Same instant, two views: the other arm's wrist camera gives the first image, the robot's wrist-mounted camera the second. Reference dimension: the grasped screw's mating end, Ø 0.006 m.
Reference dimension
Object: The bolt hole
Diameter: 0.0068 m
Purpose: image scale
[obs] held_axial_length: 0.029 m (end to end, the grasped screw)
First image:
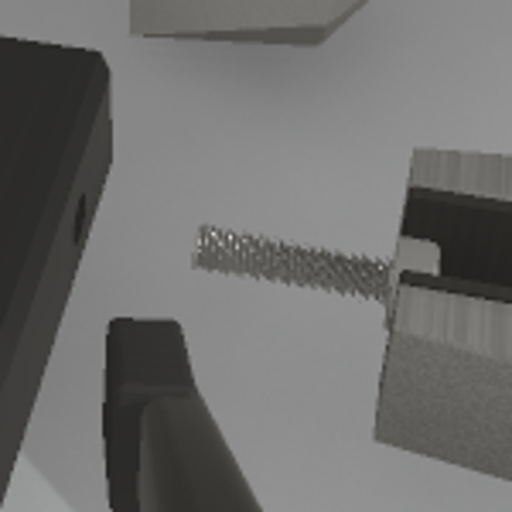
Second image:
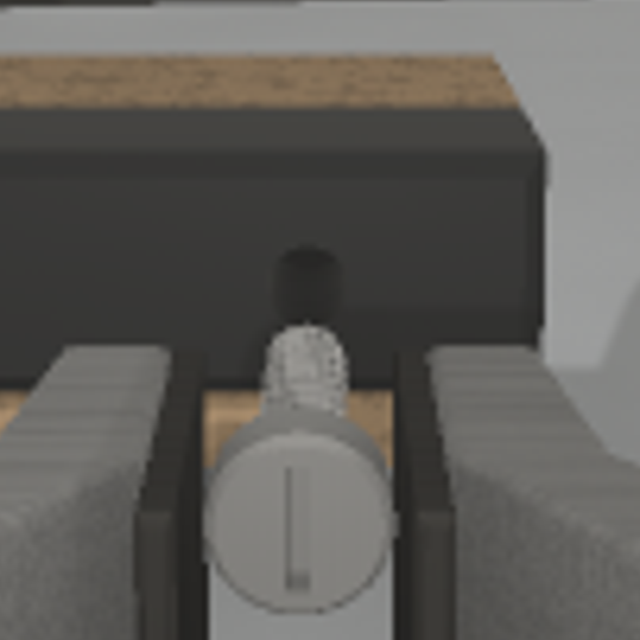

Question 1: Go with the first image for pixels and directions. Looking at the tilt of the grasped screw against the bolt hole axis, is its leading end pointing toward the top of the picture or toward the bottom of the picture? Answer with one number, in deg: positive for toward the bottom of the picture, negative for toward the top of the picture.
-1

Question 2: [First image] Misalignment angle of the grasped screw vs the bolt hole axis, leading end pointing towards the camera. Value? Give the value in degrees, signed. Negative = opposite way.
0
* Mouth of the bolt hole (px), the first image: (79, 219)
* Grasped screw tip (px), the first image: (196, 246)
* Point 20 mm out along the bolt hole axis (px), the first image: (236, 246)
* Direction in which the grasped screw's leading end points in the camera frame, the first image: [-0.97, -0.15, 0.21]
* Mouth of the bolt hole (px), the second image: (307, 286)
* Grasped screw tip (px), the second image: (305, 361)
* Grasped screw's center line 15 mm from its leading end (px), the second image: (302, 438)
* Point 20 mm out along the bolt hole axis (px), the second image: (306, 369)
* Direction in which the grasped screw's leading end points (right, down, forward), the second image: [0.01, -0.18, 0.98]
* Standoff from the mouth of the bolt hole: 15 mm
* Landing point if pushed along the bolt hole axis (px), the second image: (306, 300)
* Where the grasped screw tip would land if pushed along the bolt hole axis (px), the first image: (79, 225)
